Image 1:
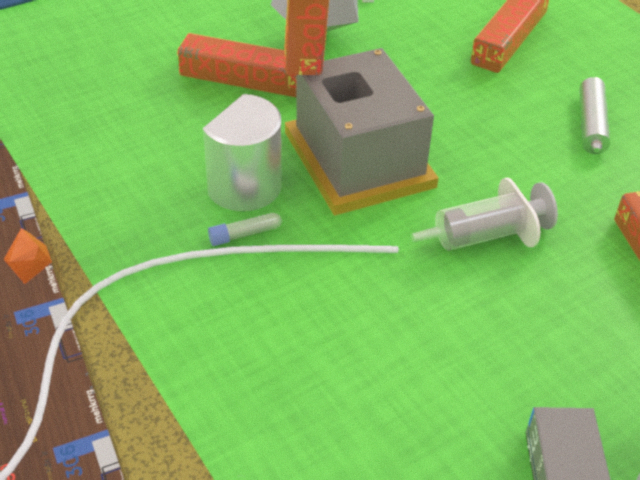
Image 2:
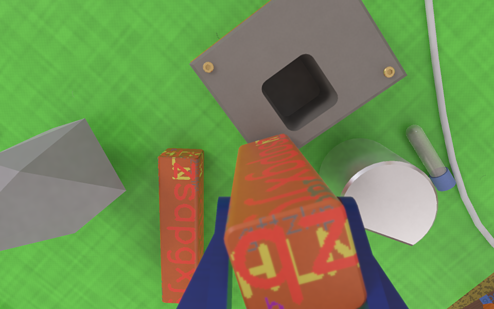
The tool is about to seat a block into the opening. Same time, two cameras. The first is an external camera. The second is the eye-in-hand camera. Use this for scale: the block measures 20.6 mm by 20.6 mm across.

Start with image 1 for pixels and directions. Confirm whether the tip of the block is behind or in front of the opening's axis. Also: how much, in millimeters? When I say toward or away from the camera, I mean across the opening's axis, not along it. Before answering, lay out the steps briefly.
Leading end at (303, 63), opening at (347, 87)
Gap along the axis ≈ 2.0 mm
Pushed straight in, it lands at (303, 66)
Its miss has a component of 18.8 px away from the viewer
Scale that way ≈ 1.11 px/mm
Offset = 18.8 / 1.11 = 16.9 mm
Answer: Behind, 16.9 mm
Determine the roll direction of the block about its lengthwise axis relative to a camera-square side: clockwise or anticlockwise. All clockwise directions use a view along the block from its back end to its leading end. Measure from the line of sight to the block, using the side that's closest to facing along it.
Anticlockwise
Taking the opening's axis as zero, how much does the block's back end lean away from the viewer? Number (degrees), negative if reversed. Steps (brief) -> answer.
Leading end at (303, 63)
30 mm back along its center line: (306, 18)
If it were straight, that would be at (303, 16)
The difference has a component of 1.2 px toward the viewer
At about 1.06 px/mm, that's 1.2 / 1.06 = 1.1 mm
Its back end leans asin(1.1 / 30) = 2° that way, so its leading end points away from the viewer
Answer: -2
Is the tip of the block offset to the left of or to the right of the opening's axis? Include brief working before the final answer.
Leading end at (303, 63), opening at (347, 87)
Gap along the axis ≈ 2.0 mm
Pushed straight in, it lands at (303, 66)
Its miss has a component of 44.9 px to the left
Scale that way ≈ 1.84 px/mm
Offset = 44.9 / 1.84 = 24.4 mm
Answer: Left
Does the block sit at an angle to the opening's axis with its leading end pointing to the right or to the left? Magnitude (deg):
Left, 3 degrees
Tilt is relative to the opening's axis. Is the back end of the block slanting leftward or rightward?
It slants rightward.
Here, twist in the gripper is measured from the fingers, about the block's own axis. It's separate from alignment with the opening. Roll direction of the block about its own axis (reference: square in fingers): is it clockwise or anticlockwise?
Anticlockwise
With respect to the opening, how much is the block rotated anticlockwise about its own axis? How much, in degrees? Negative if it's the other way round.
-19
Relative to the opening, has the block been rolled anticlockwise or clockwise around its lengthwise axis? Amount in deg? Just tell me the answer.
Clockwise, 19 degrees
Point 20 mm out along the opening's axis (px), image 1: (349, 56)
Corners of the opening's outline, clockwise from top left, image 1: (319, 79), (358, 70), (375, 94), (335, 104)
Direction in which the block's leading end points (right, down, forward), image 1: [-0.06, 0.67, 0.74]
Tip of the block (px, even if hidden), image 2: (268, 163)
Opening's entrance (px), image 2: (299, 93)
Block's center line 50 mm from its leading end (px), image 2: (280, 205)
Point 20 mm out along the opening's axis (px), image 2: (306, 98)
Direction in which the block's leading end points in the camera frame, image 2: [0.00, -0.18, 0.98]
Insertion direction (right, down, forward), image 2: [0.03, -0.24, 0.97]
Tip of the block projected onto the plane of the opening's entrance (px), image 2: (268, 162)
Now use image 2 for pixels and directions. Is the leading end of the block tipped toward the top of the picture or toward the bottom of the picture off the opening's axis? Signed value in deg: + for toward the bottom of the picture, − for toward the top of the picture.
+3
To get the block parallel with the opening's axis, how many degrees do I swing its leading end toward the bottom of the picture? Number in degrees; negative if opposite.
-3
